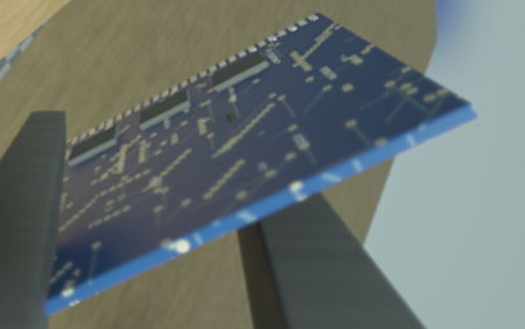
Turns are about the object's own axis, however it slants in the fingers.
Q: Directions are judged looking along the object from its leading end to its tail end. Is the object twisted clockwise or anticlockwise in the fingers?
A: clockwise
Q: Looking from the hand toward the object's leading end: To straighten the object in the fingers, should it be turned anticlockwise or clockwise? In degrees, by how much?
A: clockwise, 30 deg
